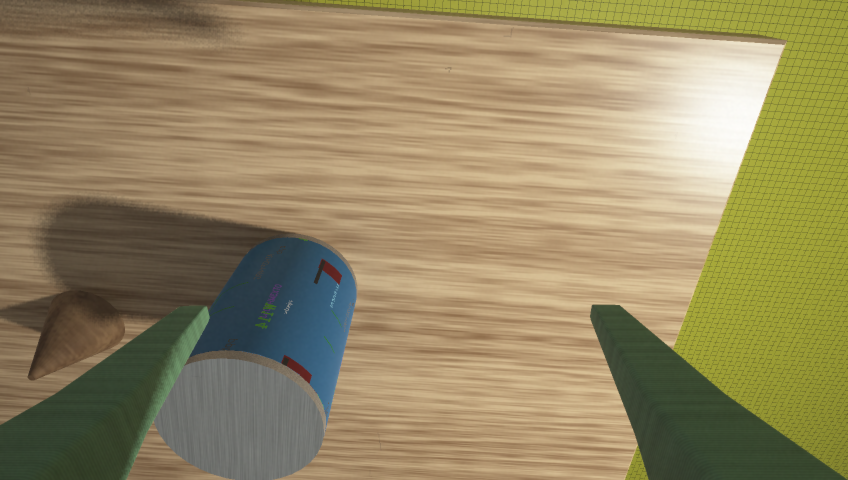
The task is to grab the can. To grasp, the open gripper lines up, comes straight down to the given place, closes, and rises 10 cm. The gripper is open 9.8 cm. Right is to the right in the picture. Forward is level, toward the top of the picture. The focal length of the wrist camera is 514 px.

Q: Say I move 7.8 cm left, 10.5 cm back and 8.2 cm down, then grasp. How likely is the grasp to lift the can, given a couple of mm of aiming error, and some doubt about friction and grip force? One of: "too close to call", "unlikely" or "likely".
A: likely

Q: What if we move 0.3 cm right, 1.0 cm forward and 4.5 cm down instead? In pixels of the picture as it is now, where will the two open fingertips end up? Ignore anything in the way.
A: (264, 205) and (567, 203)

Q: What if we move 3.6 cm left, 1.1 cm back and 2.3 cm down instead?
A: (128, 297) and (447, 295)

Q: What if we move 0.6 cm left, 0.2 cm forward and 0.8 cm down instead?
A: (196, 288) and (561, 287)
